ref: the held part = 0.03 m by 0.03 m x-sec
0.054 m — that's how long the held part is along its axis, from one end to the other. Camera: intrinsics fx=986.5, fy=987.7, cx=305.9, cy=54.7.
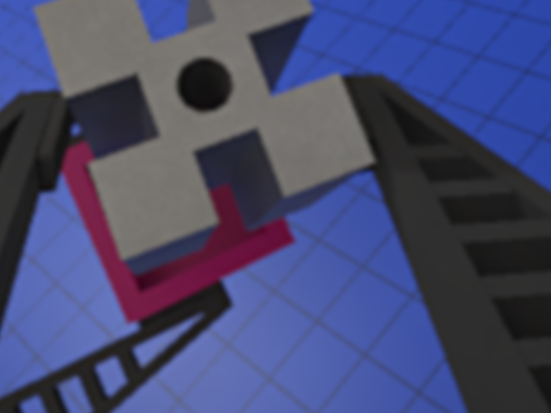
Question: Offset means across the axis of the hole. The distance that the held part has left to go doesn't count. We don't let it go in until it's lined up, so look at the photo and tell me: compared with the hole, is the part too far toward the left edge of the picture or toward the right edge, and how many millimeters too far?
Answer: Toward the right edge, 5.0 mm
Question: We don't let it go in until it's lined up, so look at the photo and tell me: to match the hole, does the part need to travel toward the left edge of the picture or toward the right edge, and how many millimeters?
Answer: Toward the left edge, 5.0 mm
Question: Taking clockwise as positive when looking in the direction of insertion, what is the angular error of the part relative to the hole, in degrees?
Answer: 4°
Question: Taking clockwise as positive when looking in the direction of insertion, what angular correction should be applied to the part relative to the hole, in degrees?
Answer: -4°
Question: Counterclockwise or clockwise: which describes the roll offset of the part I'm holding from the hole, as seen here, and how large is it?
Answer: Clockwise, 4°.
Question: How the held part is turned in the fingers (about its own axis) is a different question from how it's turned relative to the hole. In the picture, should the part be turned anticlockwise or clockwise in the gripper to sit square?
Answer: clockwise
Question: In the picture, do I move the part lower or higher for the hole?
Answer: Move it lower in the picture.
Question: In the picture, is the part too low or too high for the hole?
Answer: It's too high in the picture.
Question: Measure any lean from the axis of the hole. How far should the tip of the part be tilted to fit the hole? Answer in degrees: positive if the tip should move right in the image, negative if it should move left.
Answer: +3°
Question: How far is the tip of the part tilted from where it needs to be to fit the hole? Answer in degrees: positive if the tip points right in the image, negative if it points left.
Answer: -3°
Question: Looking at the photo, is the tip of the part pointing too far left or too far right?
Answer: It's pointing too far left.
